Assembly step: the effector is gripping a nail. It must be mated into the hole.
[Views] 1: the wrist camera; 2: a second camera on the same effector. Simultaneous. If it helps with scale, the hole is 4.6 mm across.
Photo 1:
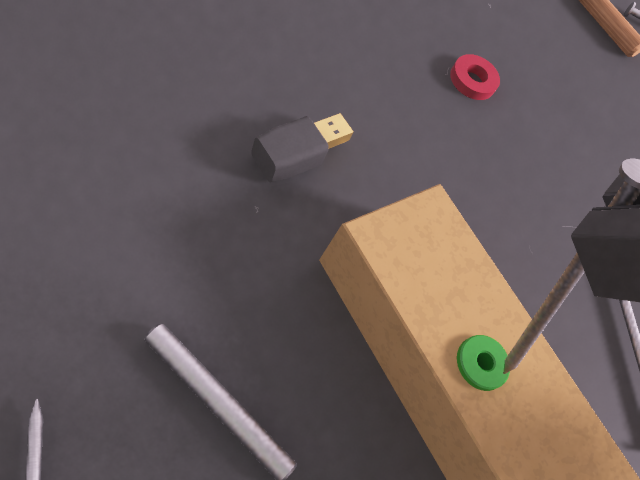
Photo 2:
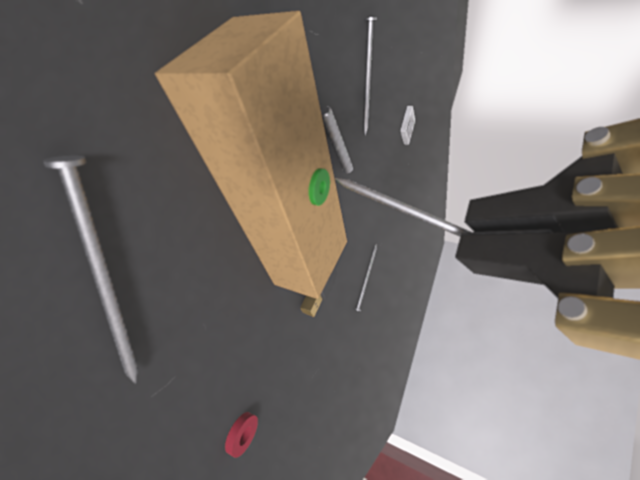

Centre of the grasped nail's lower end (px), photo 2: (335, 178)
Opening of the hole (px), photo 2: (322, 187)
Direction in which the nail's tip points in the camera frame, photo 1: [-0.13, 0.68, 0.73]
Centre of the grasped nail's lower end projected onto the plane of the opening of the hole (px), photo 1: (492, 378)
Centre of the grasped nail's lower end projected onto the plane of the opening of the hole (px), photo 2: (321, 176)
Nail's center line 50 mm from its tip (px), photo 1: (604, 227)
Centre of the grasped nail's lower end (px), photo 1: (504, 373)
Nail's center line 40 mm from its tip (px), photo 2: (444, 224)
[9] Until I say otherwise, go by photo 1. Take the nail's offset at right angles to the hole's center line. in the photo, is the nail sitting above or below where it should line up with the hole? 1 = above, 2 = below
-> 2
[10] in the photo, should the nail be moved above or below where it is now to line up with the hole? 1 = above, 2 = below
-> 1
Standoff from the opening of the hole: 5.3 mm
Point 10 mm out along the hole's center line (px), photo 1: (507, 349)
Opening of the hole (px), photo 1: (486, 361)
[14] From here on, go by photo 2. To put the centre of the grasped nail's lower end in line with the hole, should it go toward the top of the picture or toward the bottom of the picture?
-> Down
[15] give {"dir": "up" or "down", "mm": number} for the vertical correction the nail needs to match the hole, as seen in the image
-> {"dir": "down", "mm": 3.9}
